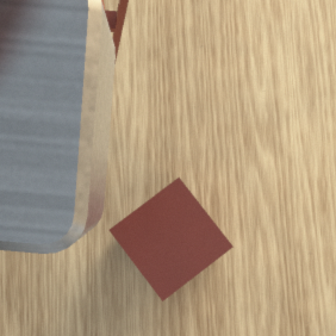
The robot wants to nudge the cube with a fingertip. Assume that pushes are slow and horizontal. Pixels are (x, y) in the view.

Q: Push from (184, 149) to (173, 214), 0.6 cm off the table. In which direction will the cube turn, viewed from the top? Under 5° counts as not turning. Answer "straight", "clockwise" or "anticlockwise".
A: straight
